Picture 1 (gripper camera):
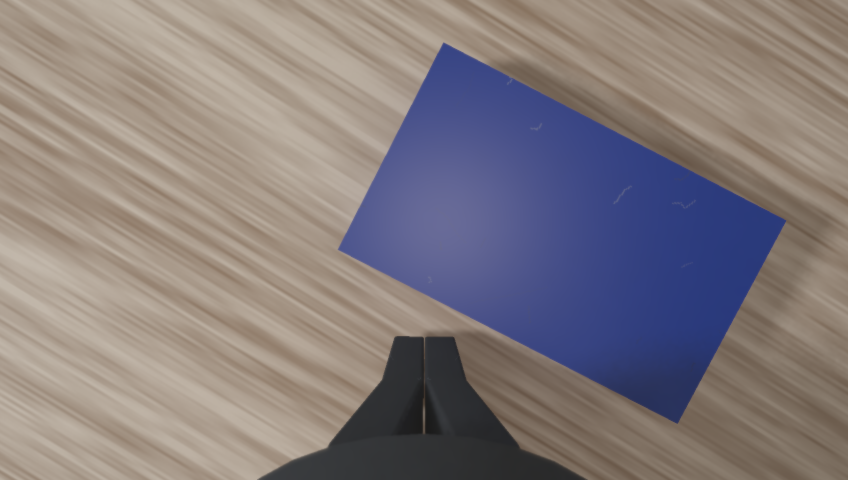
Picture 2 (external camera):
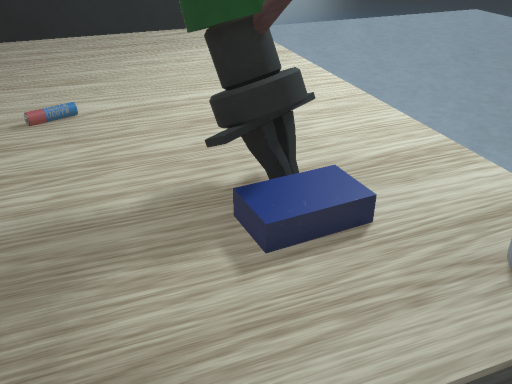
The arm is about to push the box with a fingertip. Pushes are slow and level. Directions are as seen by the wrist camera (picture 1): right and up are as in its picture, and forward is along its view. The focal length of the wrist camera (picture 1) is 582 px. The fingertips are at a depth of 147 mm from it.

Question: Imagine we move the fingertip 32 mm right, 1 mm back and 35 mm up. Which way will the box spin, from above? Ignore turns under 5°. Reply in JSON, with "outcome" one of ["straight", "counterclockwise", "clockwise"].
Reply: {"outcome": "straight"}

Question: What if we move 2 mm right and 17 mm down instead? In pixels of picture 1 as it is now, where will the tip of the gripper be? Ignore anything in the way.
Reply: [433, 432]

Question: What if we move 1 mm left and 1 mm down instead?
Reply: [418, 368]

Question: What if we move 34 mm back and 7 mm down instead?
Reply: [424, 438]
